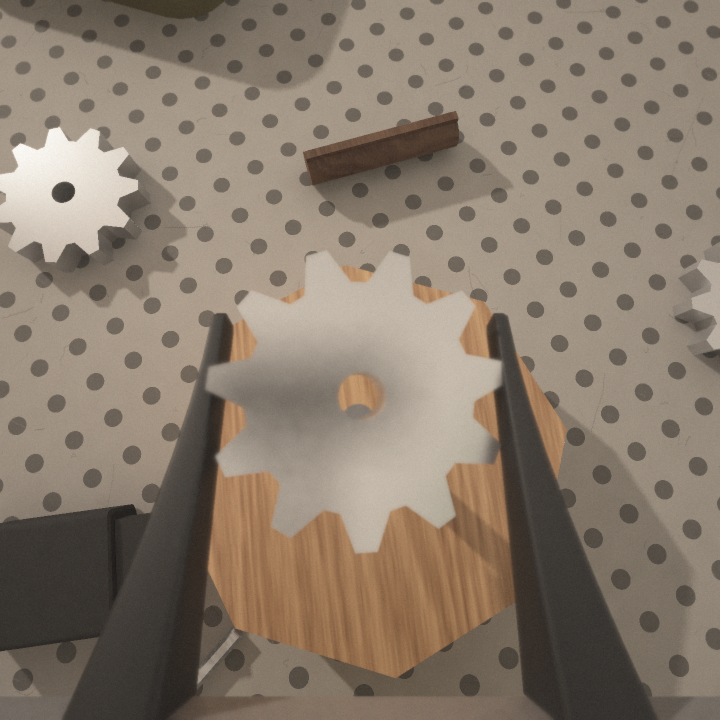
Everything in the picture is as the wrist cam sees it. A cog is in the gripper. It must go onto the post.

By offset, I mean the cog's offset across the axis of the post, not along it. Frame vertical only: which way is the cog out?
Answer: Toward the top

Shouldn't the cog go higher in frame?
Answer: No

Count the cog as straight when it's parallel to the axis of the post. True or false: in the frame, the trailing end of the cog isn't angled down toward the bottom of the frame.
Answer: False

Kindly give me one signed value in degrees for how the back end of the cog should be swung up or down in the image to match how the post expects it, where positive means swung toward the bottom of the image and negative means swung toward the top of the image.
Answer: -7°

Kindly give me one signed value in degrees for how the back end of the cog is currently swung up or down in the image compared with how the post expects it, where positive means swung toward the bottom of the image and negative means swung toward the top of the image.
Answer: +7°

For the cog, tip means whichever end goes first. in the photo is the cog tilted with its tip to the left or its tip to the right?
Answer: left
